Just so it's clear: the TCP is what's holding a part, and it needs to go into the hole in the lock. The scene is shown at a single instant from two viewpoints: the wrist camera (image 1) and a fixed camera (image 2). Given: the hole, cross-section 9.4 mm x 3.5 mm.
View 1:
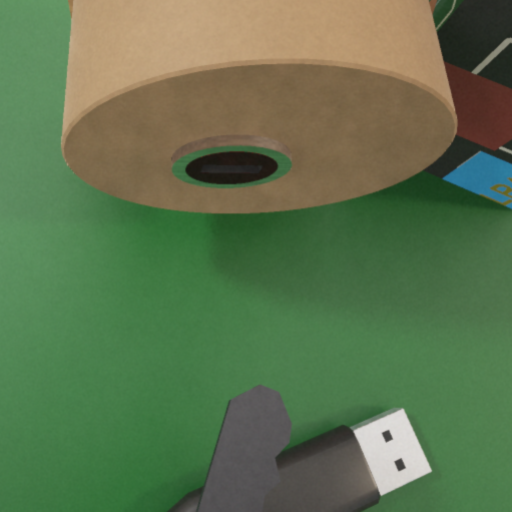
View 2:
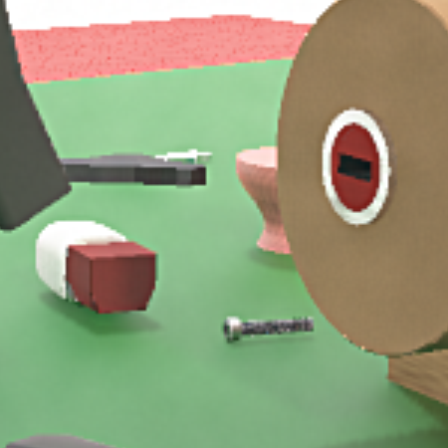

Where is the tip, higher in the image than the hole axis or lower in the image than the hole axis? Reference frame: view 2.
higher
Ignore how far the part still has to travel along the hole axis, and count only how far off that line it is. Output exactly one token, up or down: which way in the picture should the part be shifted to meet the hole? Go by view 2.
down
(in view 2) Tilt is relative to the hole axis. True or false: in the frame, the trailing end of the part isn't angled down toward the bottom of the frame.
True
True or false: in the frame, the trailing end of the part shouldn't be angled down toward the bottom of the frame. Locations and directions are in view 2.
False
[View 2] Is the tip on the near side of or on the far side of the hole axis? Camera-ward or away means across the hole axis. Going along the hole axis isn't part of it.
near side
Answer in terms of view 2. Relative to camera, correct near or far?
Far
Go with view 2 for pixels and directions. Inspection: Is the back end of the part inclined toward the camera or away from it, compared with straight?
The back end is inclined 20° away from the camera.
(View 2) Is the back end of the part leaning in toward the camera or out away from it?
away
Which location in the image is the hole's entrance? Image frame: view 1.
(231, 168)
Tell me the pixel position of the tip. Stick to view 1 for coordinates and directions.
(267, 388)
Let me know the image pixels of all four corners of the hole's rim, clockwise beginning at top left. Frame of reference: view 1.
(202, 164), (263, 165), (258, 173), (200, 172)
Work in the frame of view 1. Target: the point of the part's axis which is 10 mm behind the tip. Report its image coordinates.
(245, 471)
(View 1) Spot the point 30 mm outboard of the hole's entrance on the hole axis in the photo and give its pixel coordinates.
(242, 375)
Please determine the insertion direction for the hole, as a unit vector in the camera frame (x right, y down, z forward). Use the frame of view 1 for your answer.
[-0.02, -0.91, 0.42]
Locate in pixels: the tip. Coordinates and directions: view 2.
(204, 174)
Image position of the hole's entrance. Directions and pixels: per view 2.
(354, 167)
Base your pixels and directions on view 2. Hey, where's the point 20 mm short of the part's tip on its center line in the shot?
(79, 170)
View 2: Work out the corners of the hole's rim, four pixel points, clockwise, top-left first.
(339, 152), (372, 161), (371, 182), (338, 173)
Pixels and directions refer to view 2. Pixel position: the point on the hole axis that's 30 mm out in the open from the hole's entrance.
(203, 180)
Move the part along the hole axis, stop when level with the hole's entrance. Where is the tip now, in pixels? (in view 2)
(366, 161)
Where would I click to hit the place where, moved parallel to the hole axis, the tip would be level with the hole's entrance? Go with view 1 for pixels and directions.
(252, 165)
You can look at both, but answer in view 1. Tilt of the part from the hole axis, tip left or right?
right
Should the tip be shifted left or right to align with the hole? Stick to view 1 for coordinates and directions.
left
